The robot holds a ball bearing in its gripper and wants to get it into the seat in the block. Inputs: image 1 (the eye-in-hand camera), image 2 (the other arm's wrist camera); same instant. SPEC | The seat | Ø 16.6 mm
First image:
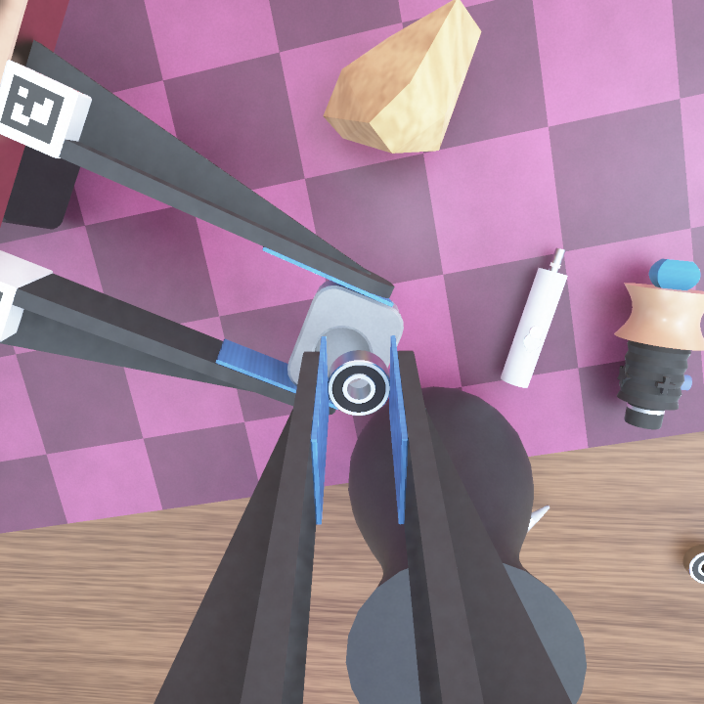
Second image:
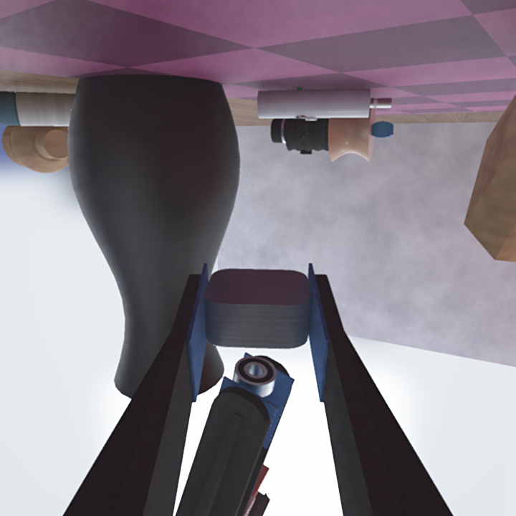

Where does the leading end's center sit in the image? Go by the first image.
(358, 377)
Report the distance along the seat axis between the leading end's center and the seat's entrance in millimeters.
21 mm
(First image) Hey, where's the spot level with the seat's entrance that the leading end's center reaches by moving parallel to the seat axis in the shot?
(358, 357)
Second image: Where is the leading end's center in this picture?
(255, 370)
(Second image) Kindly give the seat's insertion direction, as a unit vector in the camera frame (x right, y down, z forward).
[0.01, -0.94, -0.35]
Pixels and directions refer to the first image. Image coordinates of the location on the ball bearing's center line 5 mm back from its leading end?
(358, 386)
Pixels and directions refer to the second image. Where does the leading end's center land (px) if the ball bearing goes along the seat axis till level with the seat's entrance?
(255, 320)
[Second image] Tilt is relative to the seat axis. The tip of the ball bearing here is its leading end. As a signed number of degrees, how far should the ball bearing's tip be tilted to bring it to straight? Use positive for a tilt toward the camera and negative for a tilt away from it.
-5°
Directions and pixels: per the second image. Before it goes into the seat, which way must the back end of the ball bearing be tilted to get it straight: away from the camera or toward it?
The back end must be tilted 5° toward the camera.
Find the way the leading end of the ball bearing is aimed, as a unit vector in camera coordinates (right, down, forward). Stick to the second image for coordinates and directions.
[0.17, -0.89, -0.43]
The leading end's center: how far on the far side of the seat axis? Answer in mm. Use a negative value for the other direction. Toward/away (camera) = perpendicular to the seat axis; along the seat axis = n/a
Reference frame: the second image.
5
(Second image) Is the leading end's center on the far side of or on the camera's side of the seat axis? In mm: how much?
5 mm to the far side
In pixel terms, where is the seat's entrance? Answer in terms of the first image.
(342, 355)
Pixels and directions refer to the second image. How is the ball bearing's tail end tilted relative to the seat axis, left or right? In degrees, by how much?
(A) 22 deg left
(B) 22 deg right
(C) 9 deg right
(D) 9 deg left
D
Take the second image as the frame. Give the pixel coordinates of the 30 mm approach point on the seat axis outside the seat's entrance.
(251, 398)
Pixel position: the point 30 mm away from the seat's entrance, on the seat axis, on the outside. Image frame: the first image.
(339, 386)
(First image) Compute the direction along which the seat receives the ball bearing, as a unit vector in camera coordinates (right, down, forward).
[0.01, -0.25, 0.97]
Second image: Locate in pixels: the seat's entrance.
(251, 327)
